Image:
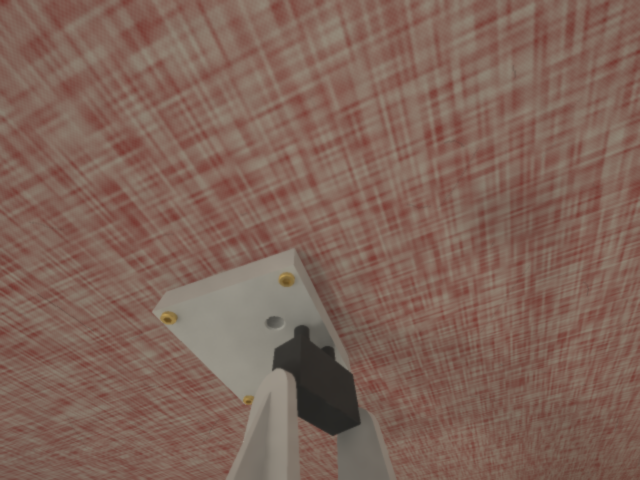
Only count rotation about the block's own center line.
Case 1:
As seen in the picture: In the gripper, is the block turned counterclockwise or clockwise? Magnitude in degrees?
Clockwise, 8.7°
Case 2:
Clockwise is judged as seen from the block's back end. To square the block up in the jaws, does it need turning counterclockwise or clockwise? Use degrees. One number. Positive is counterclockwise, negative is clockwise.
8.7
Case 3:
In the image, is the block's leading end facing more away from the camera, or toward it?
Away
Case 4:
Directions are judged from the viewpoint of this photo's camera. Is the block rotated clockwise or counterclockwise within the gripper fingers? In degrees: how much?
Clockwise, 8.7°
